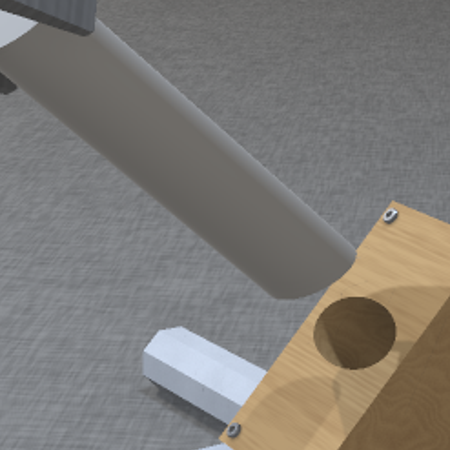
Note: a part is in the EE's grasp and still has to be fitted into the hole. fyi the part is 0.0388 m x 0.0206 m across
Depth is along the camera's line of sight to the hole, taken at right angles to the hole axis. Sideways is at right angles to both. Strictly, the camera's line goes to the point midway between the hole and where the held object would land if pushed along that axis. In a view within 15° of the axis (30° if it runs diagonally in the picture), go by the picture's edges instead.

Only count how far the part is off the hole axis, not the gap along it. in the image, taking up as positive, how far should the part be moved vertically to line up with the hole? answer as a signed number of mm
-6.4 mm
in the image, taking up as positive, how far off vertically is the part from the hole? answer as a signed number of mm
+6.4 mm
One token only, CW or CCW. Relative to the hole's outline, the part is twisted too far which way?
CCW
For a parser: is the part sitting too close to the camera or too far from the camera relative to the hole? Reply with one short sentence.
It is too far from the camera.
